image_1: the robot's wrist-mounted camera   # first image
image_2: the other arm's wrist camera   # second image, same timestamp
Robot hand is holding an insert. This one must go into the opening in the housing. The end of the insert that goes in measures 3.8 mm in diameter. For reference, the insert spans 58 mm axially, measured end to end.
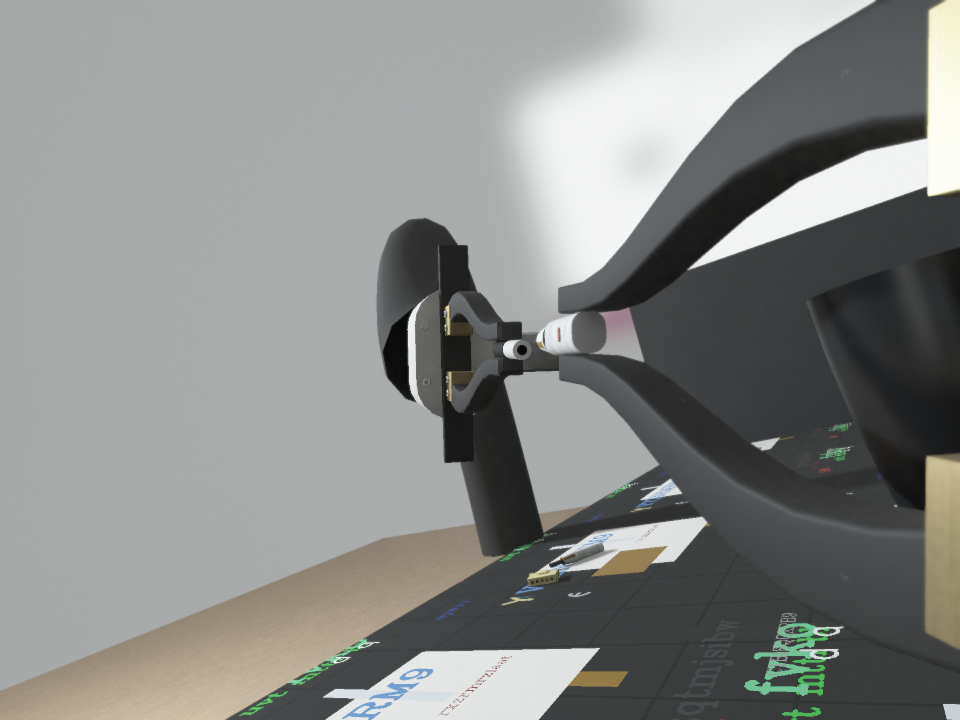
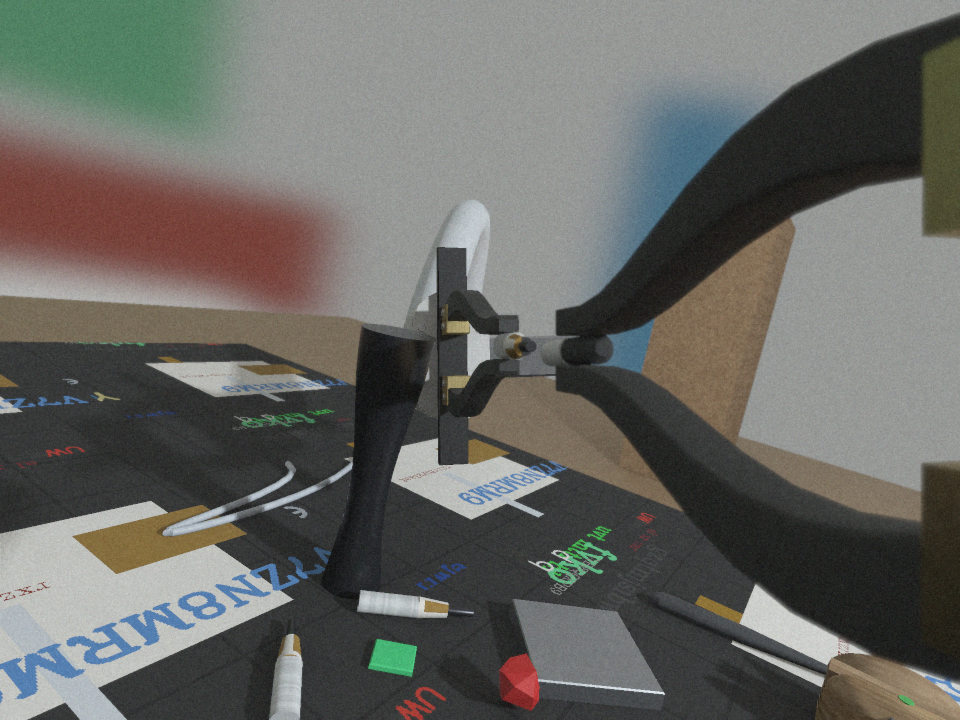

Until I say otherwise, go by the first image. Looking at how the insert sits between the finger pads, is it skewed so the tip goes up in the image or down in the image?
Down
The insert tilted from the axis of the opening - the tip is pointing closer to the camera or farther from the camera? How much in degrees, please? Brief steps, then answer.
If it were straight, the insert would be seen about 18° from end-on
It's seen about 12° from end-on
Its back end leans 18 - 12 = 6° closer to the camera, so its tip points farther from the camera
Final answer: Farther, 6°
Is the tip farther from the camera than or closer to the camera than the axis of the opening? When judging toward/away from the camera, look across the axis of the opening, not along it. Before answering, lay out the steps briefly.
Tip at (538, 341), opening at (522, 350)
Gap along the axis ≈ 23.7 mm
Pushed straight in, it lands at (519, 341)
Its miss has a component of 3.4 px closer to the camera
Scale that way ≈ 2.52 px/mm
Offset = 3.4 / 2.52 = 1.3 mm
Final answer: Closer
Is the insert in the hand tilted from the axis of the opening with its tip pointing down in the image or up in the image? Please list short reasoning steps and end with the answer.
Tip at (538, 341)
50 mm back along its center line: (579, 333)
If it were straight, that would be at (599, 343)
The difference has a component of 8.6 px up in the image
At about 3.88 px/mm, that's 8.6 / 3.88 = 2.2 mm
Its back end leans asin(2.2 / 50) = 3° that way, so its tip points down in the image
Final answer: Down
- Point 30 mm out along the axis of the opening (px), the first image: (548, 351)
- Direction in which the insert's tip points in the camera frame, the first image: [-0.12, 0.02, 0.99]
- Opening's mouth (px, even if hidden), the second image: (552, 353)
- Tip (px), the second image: (531, 346)
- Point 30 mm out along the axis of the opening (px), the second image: (522, 356)
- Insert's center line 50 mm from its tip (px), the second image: (506, 346)
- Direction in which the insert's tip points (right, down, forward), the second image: [0.13, 0.02, -0.99]
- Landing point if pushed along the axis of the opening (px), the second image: (555, 342)
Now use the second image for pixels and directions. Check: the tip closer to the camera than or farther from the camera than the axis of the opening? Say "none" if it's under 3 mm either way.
none
